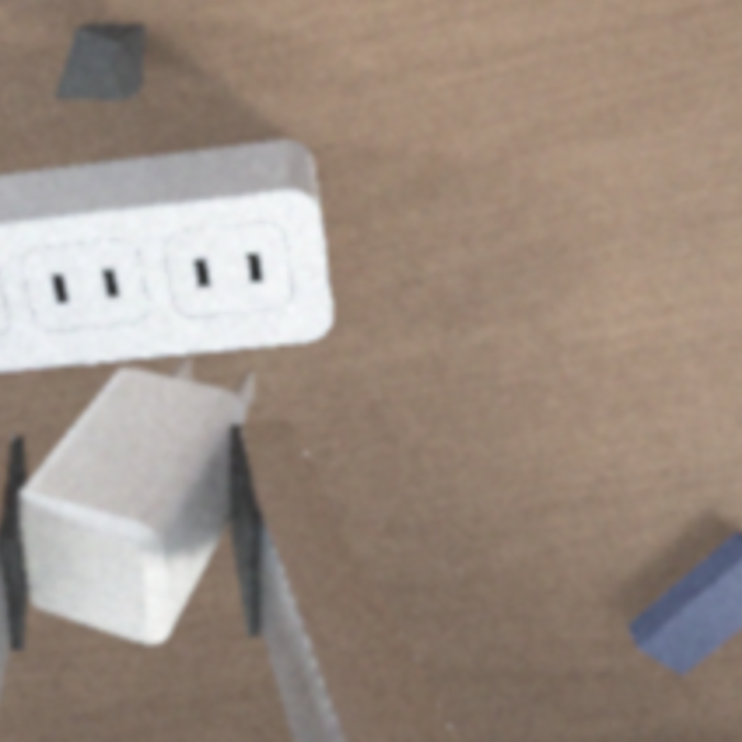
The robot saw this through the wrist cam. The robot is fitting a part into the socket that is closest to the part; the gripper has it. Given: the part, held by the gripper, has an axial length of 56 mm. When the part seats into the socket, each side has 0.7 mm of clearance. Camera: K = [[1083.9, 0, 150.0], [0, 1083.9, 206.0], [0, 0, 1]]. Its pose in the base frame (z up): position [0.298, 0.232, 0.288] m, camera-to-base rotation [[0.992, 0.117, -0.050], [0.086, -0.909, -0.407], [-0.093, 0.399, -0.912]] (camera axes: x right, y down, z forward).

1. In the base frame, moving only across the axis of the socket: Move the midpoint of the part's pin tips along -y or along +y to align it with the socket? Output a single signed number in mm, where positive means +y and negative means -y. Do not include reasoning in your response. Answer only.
-5.8

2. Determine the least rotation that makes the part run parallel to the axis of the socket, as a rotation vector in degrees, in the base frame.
[-5, 19, 0]

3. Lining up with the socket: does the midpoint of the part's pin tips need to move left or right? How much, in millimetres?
0.6 mm right

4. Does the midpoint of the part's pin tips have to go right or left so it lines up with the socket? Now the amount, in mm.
0.6 mm right

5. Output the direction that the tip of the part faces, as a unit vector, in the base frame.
[0.32, 0.09, -0.94]

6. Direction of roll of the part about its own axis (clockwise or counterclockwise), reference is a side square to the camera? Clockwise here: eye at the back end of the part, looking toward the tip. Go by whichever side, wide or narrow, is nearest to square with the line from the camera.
Counterclockwise

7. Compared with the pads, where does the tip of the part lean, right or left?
Right

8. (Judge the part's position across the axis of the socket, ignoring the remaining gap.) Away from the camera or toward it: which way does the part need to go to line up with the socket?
away

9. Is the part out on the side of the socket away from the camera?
No

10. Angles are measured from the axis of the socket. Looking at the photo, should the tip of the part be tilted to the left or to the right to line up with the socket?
To the left.

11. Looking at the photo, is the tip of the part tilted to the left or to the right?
To the right.

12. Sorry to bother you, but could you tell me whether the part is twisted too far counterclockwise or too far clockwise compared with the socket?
Clockwise

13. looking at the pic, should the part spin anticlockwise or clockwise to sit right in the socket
anticlockwise
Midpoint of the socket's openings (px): x=228, y=270
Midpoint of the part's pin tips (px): x=219, y=374
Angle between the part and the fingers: 27.4°
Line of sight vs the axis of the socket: 27.0°
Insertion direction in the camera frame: [0.09, -0.40, 0.91]
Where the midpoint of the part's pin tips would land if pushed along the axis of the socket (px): x=227, y=248
